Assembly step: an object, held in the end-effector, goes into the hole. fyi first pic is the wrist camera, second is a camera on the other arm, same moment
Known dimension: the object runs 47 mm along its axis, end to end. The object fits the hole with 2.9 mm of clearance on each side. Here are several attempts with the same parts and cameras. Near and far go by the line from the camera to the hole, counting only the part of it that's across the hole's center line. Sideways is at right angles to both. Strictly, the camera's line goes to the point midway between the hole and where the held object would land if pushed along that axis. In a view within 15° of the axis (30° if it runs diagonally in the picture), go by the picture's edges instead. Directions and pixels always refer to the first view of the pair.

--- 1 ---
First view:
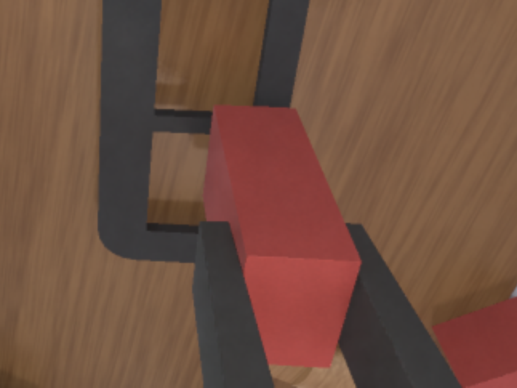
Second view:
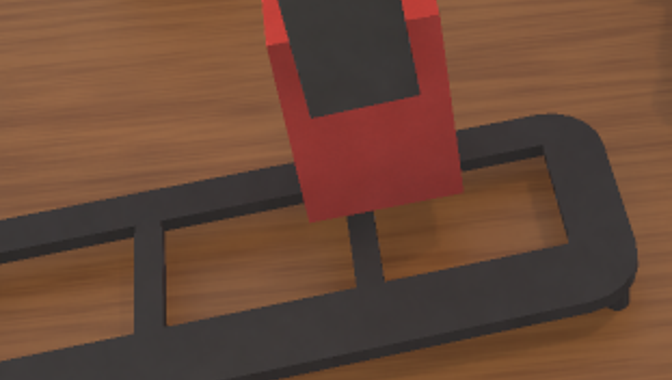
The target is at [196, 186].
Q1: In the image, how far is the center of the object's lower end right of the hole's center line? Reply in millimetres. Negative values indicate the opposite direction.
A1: 15.2
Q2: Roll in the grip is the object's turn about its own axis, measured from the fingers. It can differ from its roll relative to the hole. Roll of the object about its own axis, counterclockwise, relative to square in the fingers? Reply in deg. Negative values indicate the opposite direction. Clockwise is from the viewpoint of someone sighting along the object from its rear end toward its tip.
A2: 0
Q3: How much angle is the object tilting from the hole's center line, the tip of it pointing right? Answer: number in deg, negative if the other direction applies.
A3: 0

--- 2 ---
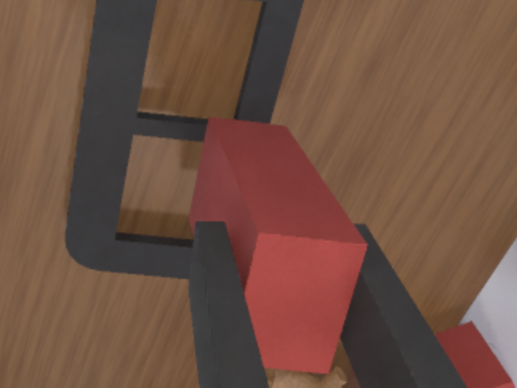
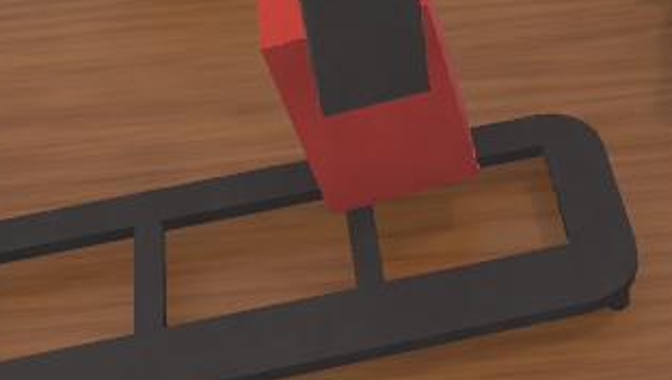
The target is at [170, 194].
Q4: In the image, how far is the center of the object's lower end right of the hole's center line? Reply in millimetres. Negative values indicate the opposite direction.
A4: 18.7
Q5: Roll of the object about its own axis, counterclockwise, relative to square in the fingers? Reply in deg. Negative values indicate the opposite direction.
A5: -7
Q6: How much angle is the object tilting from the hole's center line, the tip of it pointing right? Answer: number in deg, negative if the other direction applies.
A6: -2

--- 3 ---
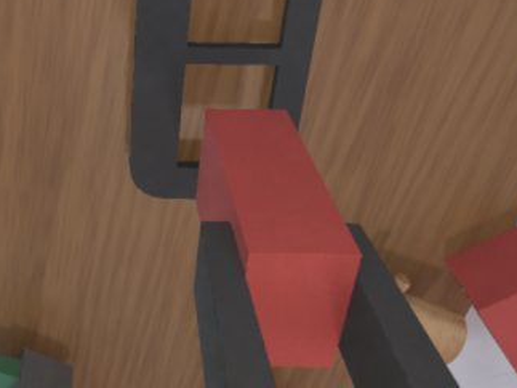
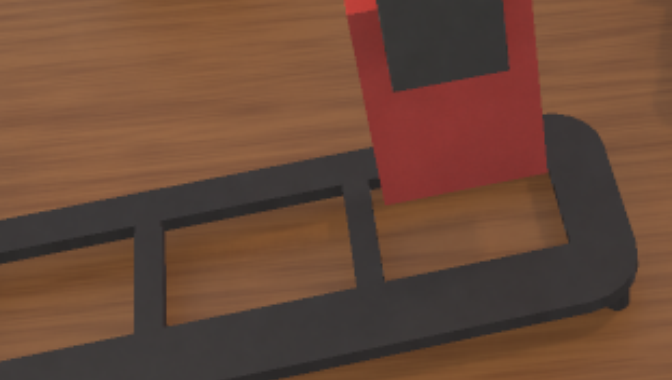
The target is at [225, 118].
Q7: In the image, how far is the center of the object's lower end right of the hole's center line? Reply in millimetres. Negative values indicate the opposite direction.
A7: 0.0
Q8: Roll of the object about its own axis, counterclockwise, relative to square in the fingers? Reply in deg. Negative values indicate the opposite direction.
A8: 0
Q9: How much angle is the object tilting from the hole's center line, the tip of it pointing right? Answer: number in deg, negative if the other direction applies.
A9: 0
